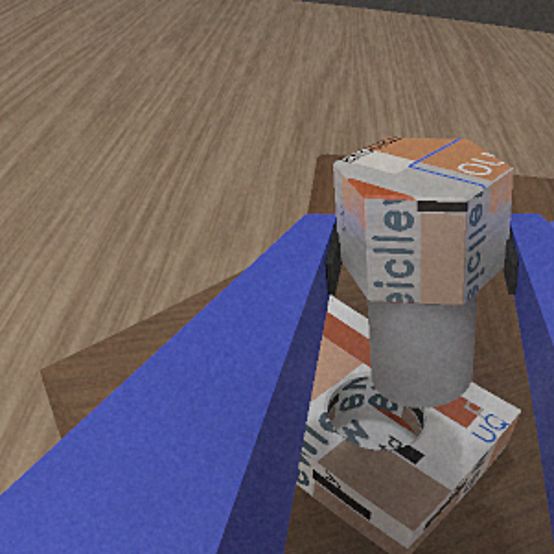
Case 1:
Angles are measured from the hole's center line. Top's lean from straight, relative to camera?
3.6° away from the camera.
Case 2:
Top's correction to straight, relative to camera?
3.6° toward the camera.
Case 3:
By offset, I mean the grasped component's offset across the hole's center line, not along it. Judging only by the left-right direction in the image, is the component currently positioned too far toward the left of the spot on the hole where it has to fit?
No
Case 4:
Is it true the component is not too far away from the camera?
Yes
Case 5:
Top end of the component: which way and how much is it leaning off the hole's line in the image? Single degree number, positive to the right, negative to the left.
-9.9°
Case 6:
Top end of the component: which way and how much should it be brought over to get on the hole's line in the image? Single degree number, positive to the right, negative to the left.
9.9°
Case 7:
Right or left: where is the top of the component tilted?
left
